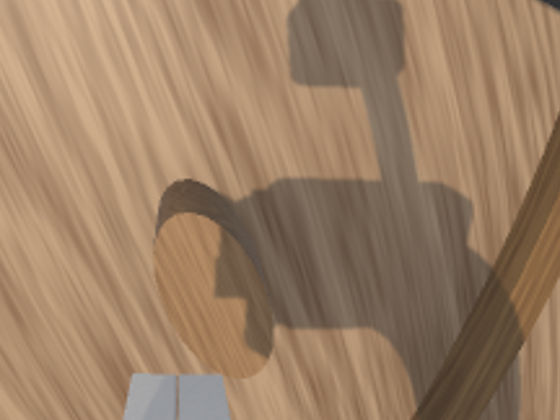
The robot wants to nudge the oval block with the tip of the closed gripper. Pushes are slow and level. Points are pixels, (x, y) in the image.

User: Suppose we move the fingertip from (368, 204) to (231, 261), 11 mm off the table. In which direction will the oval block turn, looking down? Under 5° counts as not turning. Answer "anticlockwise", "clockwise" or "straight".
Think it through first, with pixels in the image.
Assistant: In the image, it goes mostly left.
The center of mass is at (213, 279). Projected to the push's height, it's at (212, 271).
The push's line passes through the center of mass.
Pushing left, through the center of mass, slides it with almost no turn.
Answer: straight
